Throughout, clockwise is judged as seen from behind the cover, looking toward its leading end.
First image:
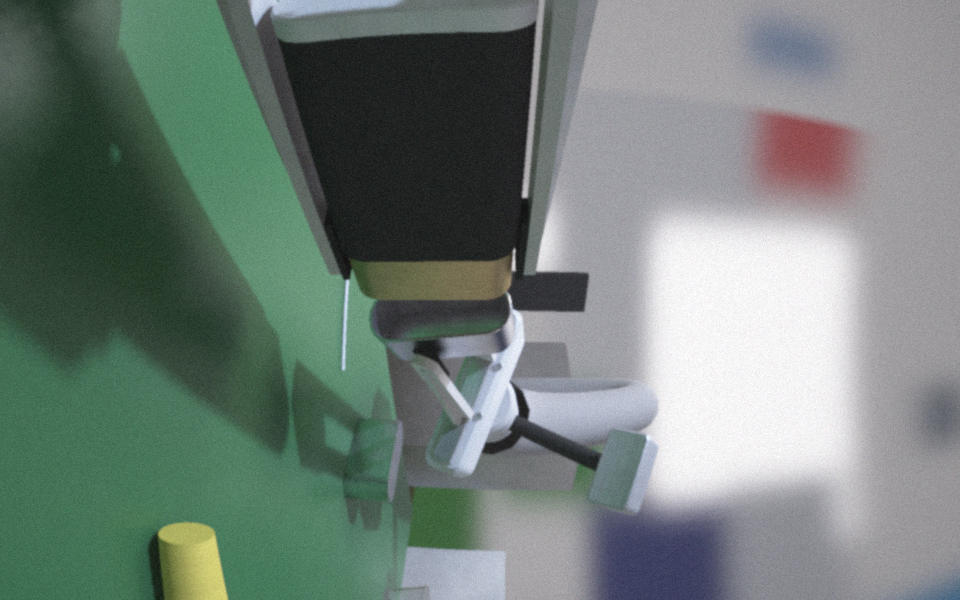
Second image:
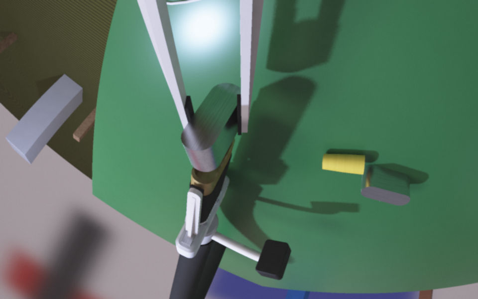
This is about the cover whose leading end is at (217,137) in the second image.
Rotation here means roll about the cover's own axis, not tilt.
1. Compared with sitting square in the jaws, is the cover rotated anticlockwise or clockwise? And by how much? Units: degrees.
Clockwise, 25°

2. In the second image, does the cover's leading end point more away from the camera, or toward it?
Away

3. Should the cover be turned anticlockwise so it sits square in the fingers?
Yes
